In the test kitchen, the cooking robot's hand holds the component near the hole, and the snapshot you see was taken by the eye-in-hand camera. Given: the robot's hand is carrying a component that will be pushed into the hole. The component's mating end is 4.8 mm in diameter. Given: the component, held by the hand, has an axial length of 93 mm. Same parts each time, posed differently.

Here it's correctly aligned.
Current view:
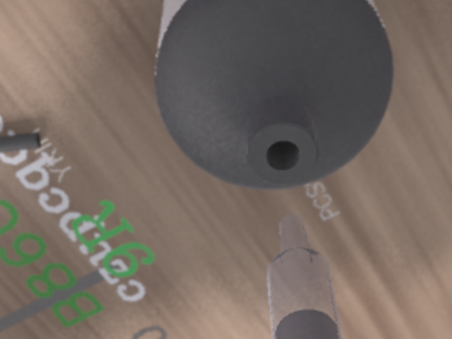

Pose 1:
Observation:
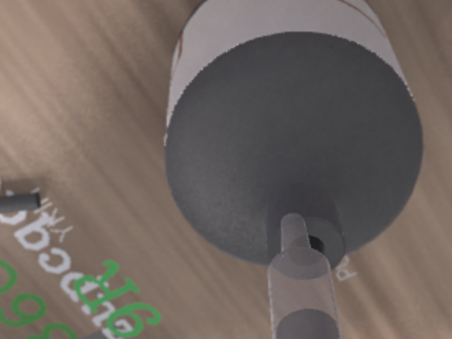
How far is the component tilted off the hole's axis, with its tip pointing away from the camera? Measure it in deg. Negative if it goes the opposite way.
0

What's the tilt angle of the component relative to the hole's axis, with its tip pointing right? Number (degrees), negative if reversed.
0

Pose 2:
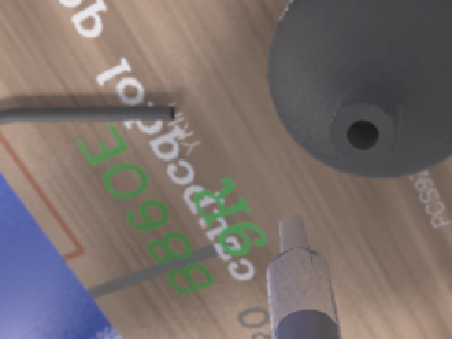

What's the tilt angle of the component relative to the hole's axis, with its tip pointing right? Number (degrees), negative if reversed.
-15

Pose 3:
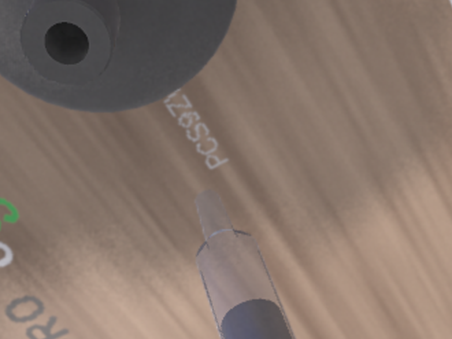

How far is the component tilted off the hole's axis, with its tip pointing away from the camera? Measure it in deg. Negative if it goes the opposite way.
-4

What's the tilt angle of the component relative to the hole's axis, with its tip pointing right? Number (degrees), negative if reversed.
-14

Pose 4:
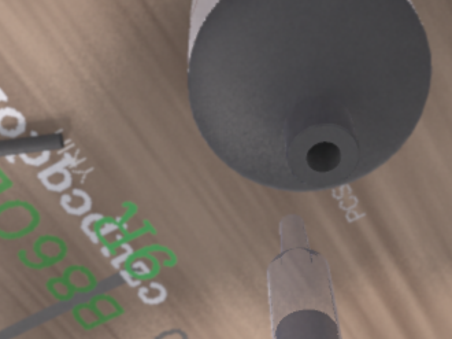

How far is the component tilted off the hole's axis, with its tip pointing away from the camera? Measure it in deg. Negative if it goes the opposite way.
0

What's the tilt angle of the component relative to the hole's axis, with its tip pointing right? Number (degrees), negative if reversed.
0

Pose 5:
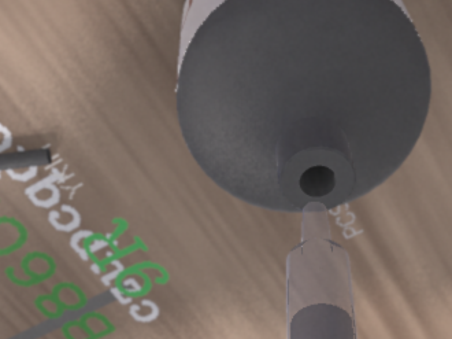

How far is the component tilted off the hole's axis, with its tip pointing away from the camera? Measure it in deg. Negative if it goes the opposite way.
-2

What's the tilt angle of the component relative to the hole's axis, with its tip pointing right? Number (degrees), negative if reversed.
4

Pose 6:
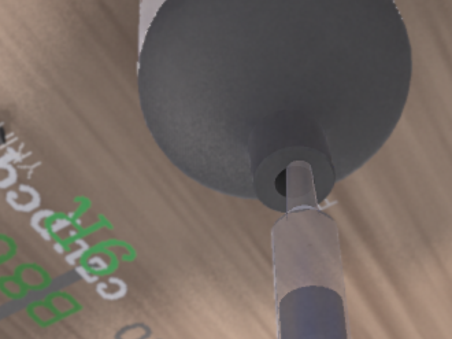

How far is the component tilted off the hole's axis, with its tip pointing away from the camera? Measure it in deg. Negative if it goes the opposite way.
-6

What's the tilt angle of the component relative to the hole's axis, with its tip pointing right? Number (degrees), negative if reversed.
5

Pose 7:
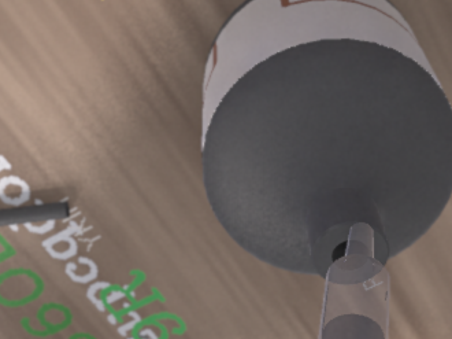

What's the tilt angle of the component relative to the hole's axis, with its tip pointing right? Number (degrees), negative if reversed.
10
